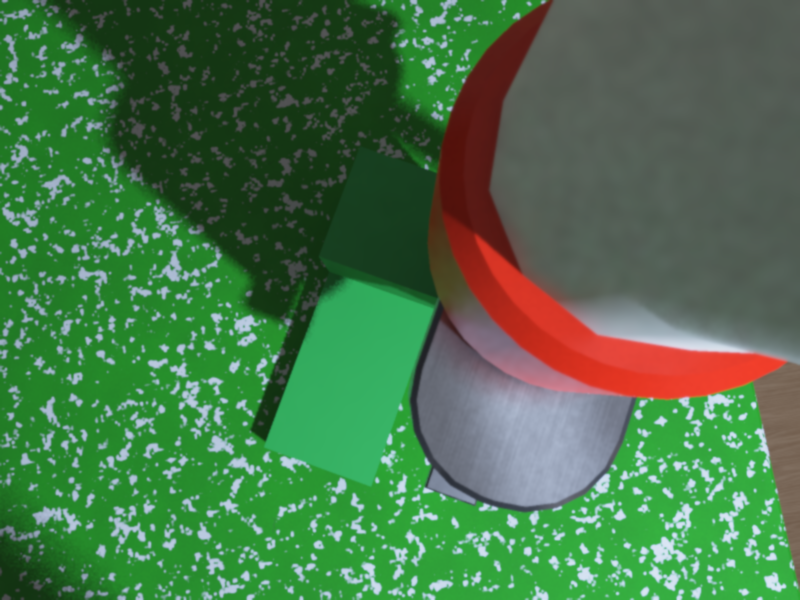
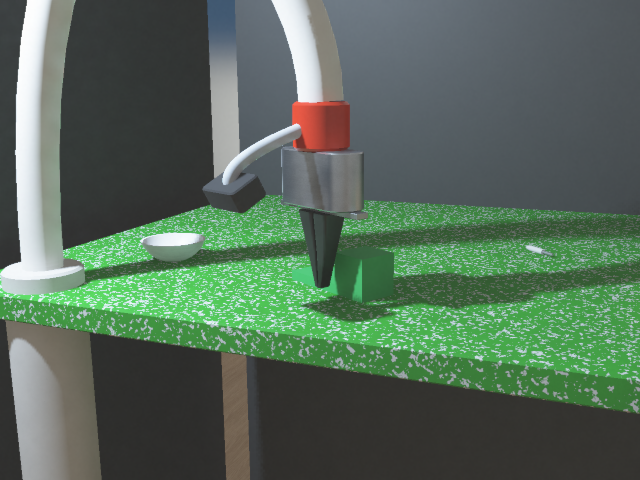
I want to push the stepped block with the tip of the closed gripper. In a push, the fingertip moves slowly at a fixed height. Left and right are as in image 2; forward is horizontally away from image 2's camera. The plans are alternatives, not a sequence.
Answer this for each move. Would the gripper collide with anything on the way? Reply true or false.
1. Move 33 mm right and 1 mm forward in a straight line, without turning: true
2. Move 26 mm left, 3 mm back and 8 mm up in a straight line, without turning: false
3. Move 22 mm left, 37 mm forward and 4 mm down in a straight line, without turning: false
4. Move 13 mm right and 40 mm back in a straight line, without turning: false
